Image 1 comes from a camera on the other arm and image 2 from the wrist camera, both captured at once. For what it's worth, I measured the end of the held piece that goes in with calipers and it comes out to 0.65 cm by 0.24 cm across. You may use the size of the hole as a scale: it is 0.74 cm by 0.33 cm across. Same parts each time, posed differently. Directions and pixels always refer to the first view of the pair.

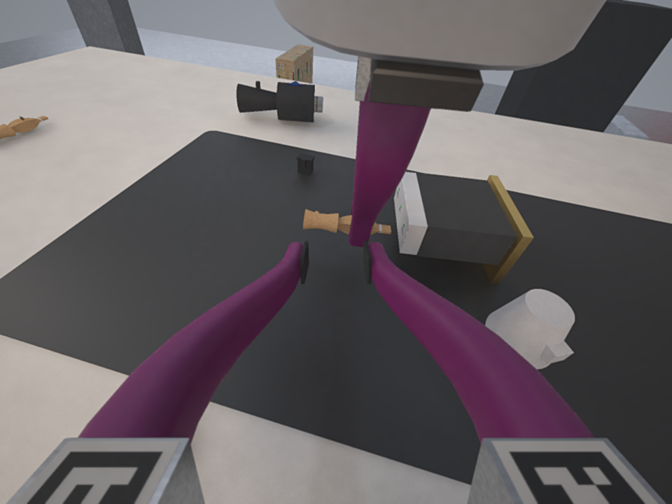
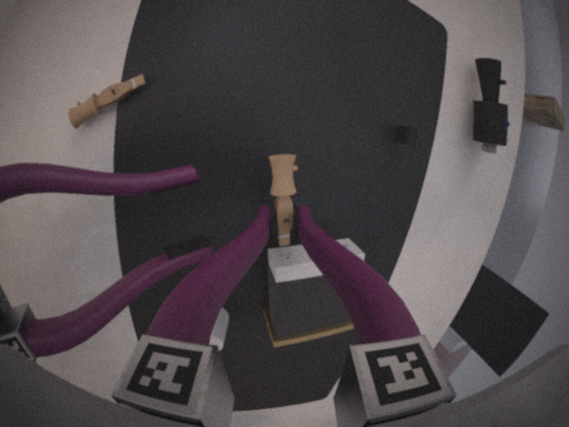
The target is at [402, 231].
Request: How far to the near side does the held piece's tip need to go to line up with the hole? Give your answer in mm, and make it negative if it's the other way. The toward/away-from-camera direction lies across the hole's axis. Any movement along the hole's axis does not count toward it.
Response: -1.5

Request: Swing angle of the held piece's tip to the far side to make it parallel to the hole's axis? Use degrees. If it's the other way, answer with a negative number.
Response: -3.3

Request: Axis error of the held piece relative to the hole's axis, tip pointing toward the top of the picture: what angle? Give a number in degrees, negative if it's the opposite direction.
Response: -0.7
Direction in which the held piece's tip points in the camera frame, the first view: [0.99, 0.12, 0.07]
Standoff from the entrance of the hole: 7.8 mm

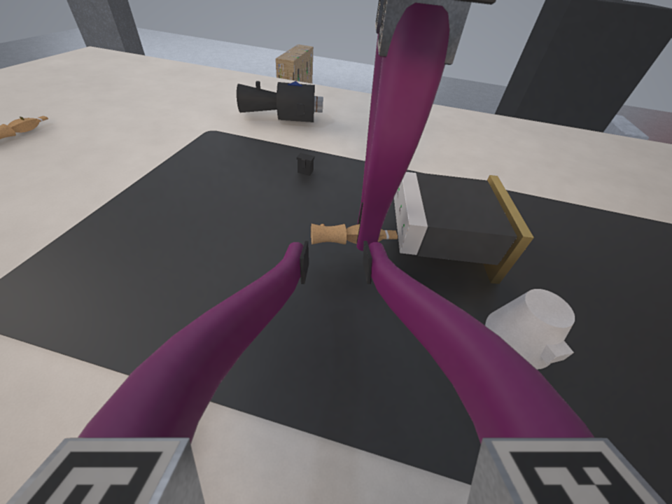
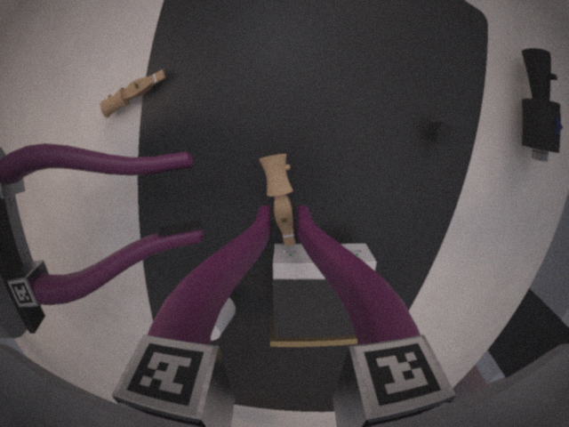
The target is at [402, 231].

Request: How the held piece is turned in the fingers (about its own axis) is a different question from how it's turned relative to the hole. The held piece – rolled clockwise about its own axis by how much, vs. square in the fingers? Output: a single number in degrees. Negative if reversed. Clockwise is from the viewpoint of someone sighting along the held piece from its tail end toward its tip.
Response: +0.8

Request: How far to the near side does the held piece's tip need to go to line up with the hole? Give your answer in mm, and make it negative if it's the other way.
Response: +2.1

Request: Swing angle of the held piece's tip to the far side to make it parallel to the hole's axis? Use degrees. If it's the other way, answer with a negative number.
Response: -8.9

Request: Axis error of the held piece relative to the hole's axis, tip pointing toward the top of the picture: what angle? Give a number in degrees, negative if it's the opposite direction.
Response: +5.6
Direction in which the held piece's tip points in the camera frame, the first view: [0.99, 0.00, 0.15]
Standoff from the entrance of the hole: 3.1 mm

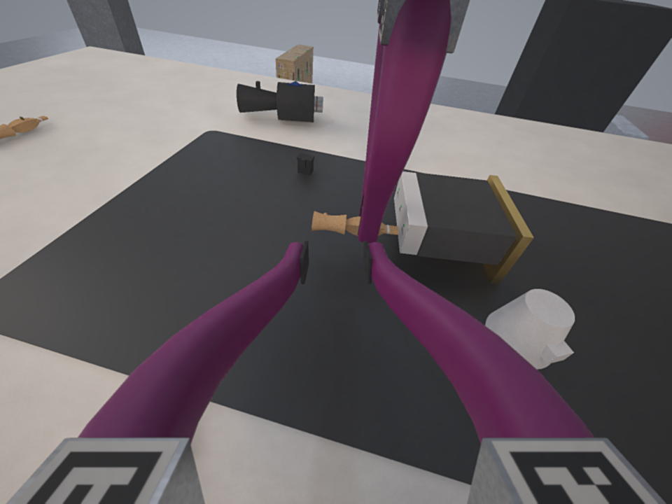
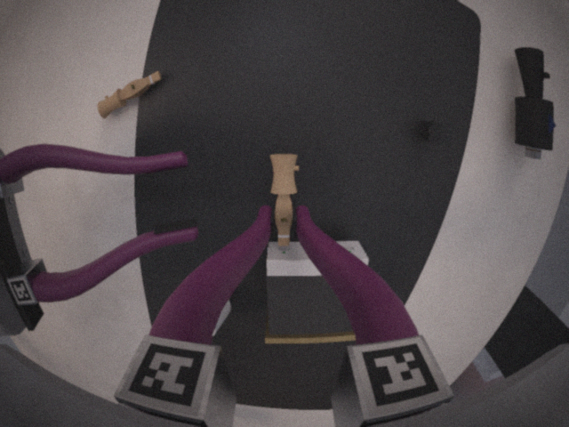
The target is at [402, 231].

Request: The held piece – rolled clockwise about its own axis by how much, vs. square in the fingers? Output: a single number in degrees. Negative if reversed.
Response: 0.0

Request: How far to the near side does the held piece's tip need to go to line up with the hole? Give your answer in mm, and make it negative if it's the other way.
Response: 0.0

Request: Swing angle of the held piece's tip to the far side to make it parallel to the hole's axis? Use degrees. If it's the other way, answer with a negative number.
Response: 0.0

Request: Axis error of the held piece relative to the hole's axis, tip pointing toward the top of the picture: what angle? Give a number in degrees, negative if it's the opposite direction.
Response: 0.0
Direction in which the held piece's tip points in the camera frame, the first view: [0.99, 0.11, 0.01]
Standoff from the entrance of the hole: 2.7 mm

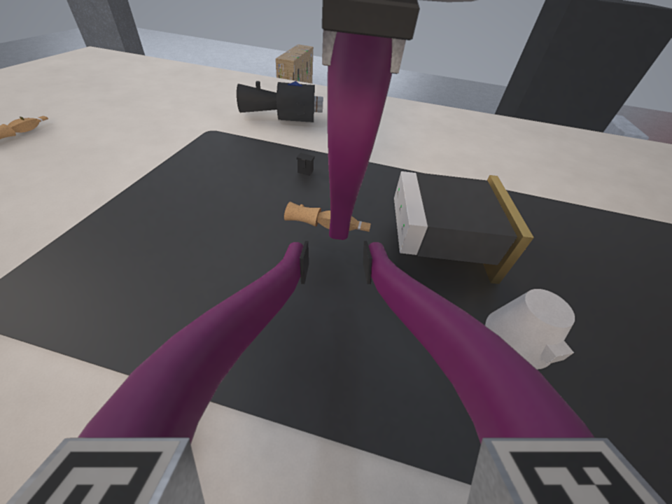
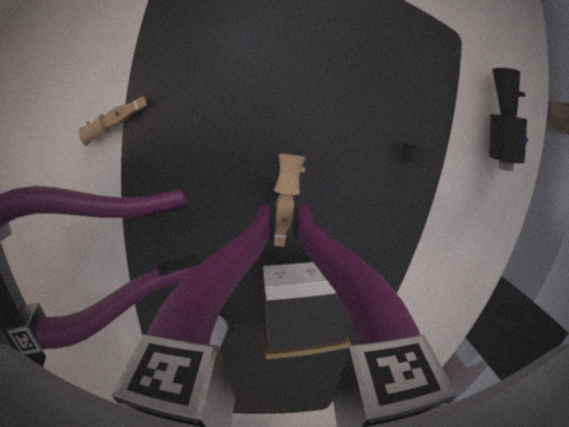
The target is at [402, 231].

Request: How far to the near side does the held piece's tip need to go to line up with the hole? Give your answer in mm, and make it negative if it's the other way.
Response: -0.1

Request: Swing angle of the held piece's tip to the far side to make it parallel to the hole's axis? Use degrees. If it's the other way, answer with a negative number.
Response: +6.4

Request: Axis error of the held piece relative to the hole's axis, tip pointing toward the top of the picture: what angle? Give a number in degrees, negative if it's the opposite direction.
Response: -4.9
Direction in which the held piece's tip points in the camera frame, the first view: [0.97, 0.21, -0.09]
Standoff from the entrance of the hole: 20.2 mm

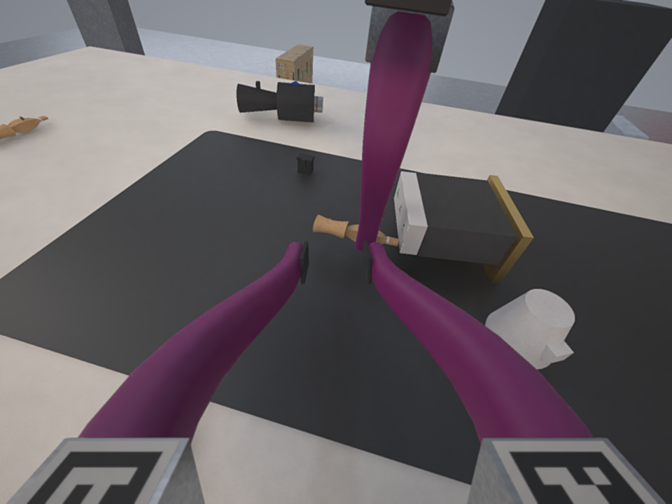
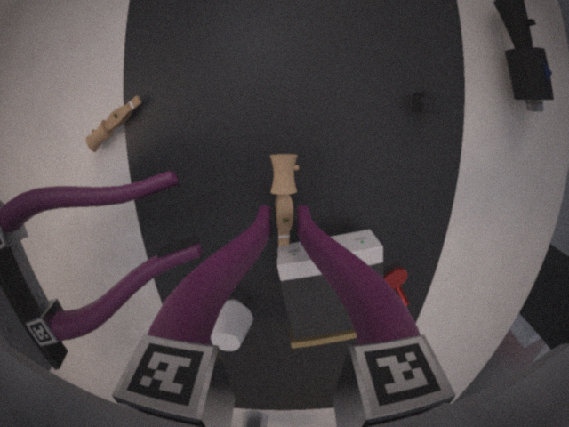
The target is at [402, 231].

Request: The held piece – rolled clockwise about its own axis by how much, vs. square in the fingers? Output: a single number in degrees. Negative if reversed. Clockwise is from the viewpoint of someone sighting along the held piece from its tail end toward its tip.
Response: -10.9

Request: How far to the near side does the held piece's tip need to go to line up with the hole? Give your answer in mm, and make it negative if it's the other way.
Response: -0.9

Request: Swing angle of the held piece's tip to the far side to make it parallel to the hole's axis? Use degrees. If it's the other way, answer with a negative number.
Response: +8.0

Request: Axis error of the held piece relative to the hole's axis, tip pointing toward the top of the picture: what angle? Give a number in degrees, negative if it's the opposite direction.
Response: -6.8
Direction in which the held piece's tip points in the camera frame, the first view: [0.96, 0.24, -0.12]
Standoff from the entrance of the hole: 2.0 mm

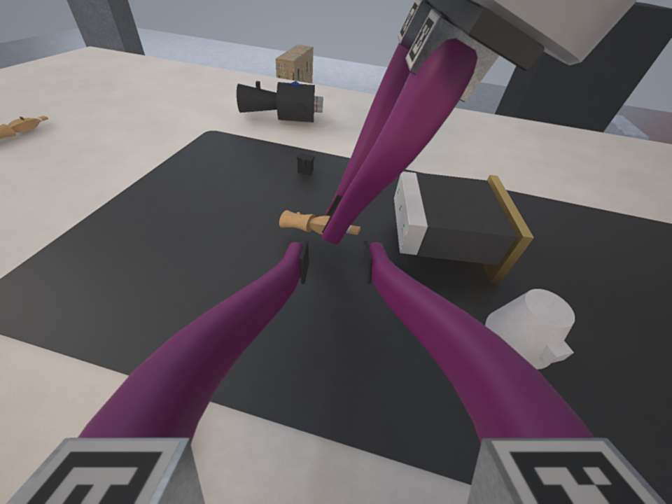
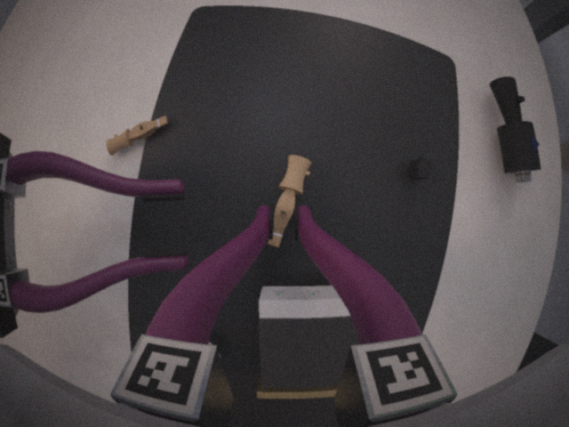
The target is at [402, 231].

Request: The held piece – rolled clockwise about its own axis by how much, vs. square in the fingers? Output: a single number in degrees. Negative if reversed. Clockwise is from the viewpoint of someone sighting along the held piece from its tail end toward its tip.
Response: -1.8

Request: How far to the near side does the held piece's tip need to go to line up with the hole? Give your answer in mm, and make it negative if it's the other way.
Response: -0.9

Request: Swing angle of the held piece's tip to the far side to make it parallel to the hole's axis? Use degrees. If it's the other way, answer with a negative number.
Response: +20.7

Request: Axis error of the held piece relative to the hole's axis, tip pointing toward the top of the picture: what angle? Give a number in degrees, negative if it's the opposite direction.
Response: -2.2
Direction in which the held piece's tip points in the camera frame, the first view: [0.92, 0.17, -0.34]
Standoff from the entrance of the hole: 26.8 mm
